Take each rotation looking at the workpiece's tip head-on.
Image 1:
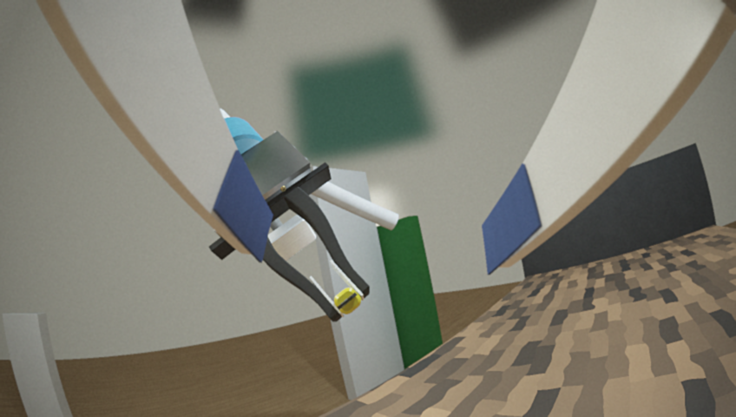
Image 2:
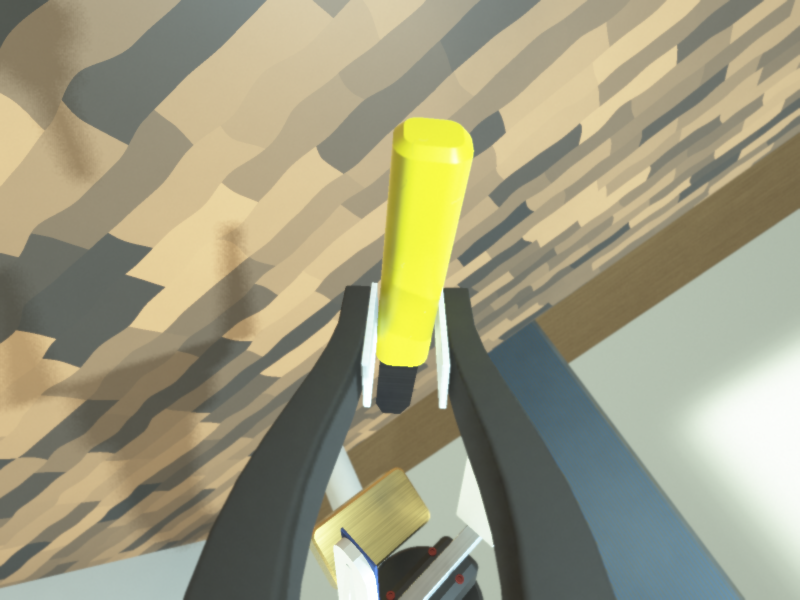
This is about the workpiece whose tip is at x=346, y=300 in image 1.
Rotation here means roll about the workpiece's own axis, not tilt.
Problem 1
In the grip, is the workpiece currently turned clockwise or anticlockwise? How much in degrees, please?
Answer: 0°
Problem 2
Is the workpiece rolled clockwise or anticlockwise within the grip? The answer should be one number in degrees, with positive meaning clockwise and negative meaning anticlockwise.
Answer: 0
